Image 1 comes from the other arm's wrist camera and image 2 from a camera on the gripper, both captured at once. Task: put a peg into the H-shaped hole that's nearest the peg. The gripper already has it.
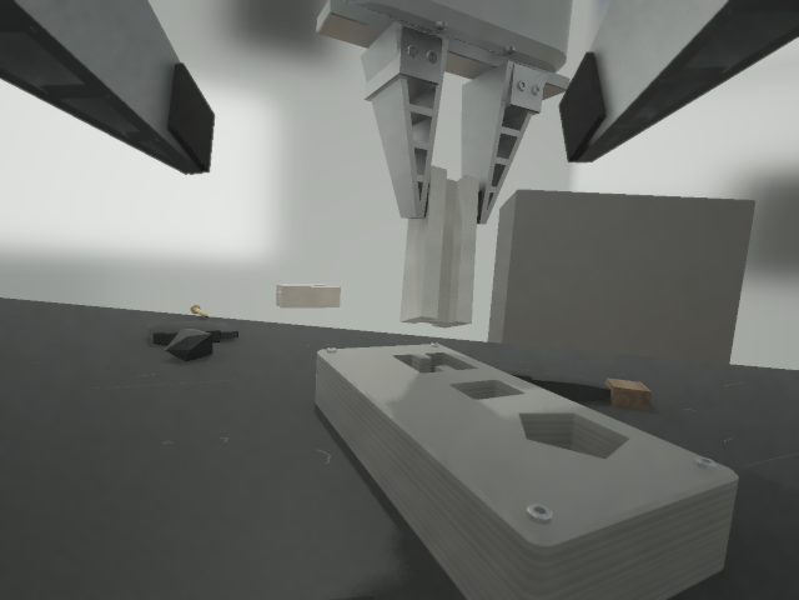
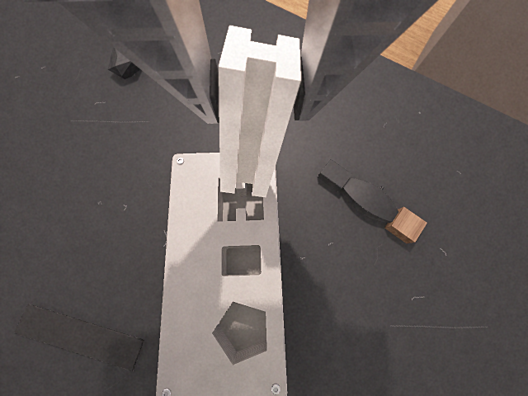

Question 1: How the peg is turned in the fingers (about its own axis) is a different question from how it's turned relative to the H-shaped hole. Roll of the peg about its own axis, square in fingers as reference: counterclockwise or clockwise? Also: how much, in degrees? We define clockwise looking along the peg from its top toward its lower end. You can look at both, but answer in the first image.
5° clockwise
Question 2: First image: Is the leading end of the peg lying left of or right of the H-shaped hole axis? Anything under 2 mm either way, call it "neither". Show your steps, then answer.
Lower end at (434, 322), H-shaped hole at (433, 361)
Gap along the axis ≈ 14.8 mm
Pushed straight in, it lands at (431, 356)
Its miss has a component of 2.1 px left
Scale that way ≈ 2.38 px/mm
Offset = 2.1 / 2.38 = 0.9 mm
So: neither
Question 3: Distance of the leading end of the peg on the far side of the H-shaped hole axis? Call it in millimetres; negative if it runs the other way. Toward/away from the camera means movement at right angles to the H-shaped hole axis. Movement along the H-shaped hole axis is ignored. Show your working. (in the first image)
The first image: lower end at (434, 322), H-shaped hole at (433, 361)
The second image: lower end at (245, 176), H-shaped hole at (240, 198)
Let g be the gap along the axis, d the offset away from the first image's camera, and s the offset to the right in the first image
s ≈ -0.9 mm
In the first image it looks 16.6 mm out along the axis: 0.97 g + 0.25 d = 16.6
In the second image it looks 6.2 mm across the axis (right is positive): 0.76 d + 0.65 s = 6.2
Solving: g = 14.8 mm, d = 8.9 mm
So: +8.9
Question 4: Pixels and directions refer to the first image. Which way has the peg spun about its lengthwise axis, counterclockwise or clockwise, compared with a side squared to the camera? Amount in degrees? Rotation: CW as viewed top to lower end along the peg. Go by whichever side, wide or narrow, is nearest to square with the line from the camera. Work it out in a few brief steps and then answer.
Across its lower end, its midline runs from (409, 319) to (457, 325)
Square to the camera, that would run from (407, 320) to (461, 324)
So it's rolled about 26° counterclockwise
So: 26° counterclockwise
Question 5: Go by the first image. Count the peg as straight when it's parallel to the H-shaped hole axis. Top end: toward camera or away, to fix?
toward
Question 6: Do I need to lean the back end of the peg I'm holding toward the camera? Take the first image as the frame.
Yes.
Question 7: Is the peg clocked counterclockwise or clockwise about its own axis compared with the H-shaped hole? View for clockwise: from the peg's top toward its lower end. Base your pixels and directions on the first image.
clockwise
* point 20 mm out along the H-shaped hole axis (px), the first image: (437, 313)
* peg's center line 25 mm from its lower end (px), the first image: (438, 266)
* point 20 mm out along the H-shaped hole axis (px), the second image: (236, 187)
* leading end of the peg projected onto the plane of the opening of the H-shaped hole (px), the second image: (247, 185)
